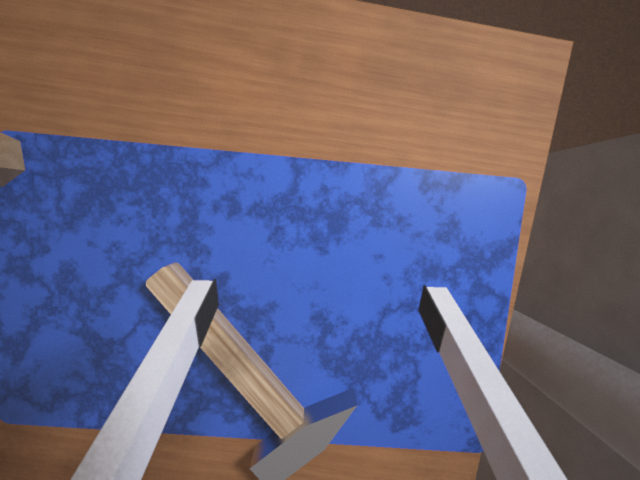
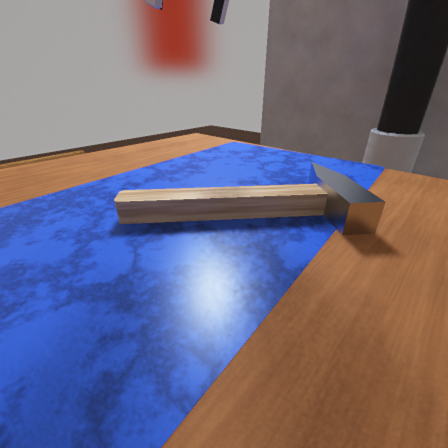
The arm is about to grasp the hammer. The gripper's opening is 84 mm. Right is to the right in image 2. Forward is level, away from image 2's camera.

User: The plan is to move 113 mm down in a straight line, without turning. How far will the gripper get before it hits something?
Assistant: All the way
